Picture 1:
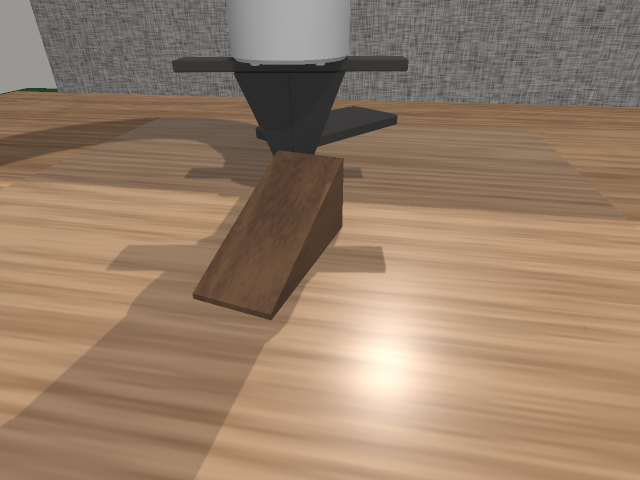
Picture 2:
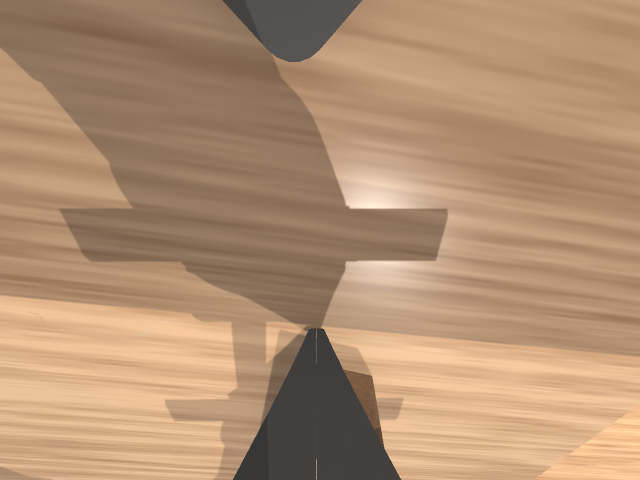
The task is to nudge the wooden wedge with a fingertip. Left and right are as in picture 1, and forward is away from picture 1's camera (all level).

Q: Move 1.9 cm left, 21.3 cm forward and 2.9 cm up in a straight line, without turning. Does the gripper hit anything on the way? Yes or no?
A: No
